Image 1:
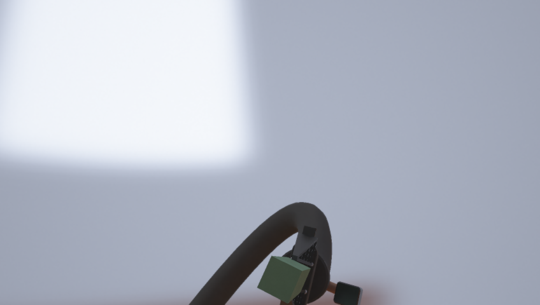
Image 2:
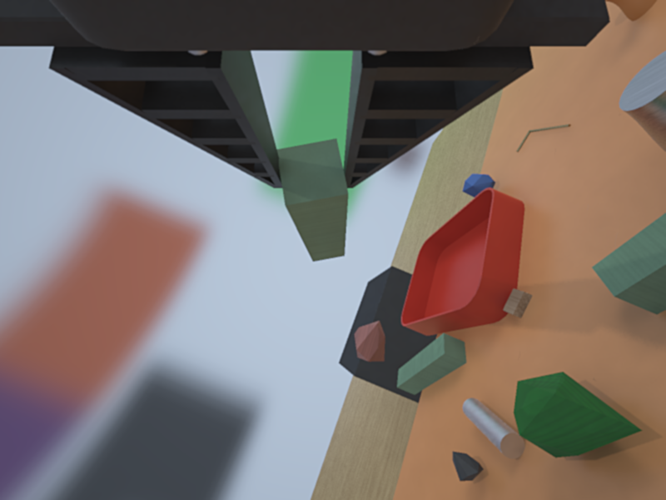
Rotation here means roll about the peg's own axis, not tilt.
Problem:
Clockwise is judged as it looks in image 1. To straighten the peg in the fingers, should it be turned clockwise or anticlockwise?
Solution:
anticlockwise
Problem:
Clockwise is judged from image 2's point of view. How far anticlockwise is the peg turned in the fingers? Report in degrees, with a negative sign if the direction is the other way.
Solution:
10
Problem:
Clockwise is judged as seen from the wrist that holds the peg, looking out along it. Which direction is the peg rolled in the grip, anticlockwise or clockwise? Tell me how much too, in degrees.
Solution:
anticlockwise, 10 degrees
